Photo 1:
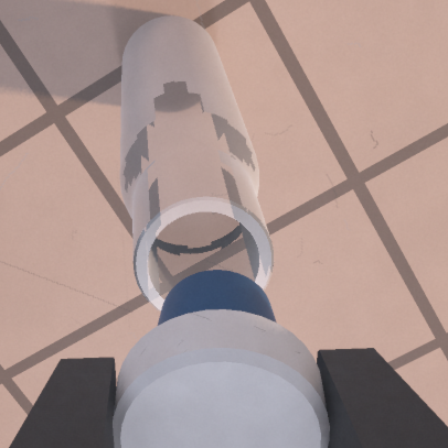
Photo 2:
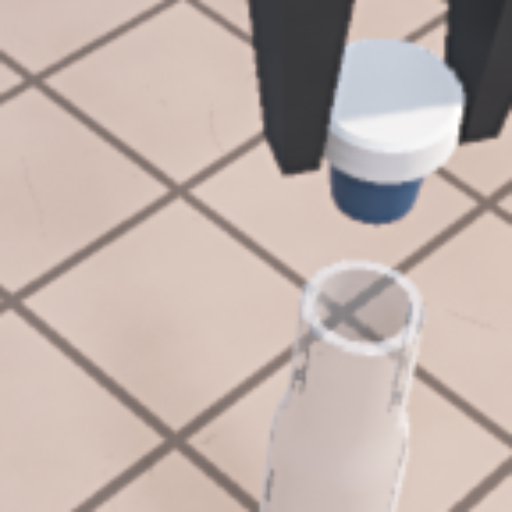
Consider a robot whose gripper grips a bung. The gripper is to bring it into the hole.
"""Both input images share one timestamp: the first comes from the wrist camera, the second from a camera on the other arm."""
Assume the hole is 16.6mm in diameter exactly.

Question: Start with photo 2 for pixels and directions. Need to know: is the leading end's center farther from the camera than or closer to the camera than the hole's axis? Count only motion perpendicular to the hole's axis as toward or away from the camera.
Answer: farther
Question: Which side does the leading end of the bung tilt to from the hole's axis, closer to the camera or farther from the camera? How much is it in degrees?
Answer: farther, 6°
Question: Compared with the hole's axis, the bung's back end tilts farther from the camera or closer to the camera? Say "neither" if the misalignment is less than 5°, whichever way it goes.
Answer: closer
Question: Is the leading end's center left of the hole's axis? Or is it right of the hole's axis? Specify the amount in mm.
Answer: left, 2 mm
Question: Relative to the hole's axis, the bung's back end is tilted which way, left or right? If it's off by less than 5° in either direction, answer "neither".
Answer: neither
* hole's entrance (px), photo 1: (203, 263)
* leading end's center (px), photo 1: (216, 317)
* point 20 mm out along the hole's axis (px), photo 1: (214, 328)
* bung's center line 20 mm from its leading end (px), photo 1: (219, 418)
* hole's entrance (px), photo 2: (363, 305)
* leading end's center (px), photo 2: (373, 190)
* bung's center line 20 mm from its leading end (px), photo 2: (385, 106)
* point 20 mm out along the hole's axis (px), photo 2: (378, 221)
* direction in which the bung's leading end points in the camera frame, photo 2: [-0.03, 0.62, 0.78]
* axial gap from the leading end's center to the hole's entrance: 24 mm
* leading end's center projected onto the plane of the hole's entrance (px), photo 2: (356, 289)
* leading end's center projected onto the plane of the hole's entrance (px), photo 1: (203, 242)
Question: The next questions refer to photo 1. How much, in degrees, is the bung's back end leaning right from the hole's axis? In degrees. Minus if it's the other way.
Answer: -5
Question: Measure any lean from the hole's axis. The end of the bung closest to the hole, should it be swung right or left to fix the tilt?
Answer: It should be swung left.
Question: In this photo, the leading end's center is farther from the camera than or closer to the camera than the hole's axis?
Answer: closer
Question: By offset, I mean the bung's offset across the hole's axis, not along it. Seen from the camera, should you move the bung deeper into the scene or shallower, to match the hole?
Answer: Deeper
